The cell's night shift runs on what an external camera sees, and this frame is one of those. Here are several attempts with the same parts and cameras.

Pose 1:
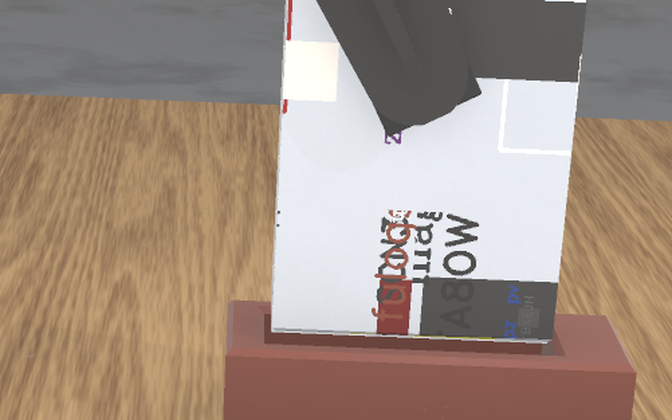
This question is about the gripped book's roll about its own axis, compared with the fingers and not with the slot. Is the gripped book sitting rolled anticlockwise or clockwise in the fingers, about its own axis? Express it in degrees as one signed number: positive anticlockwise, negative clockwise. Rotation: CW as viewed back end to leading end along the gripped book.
0

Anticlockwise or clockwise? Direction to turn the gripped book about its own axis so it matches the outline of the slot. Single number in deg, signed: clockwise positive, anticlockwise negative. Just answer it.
0

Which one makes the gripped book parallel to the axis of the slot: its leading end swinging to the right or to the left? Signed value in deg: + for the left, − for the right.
0

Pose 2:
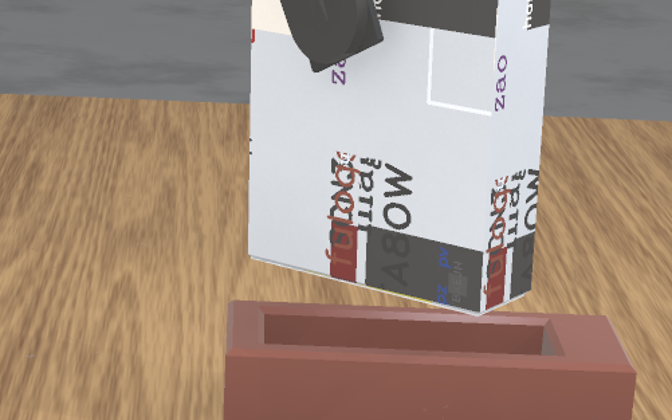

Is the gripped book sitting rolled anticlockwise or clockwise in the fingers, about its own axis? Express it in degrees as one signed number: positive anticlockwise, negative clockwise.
11

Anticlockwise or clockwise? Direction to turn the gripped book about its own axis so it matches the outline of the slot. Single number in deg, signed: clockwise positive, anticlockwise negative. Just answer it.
-39

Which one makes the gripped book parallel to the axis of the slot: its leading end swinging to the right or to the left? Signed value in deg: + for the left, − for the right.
2
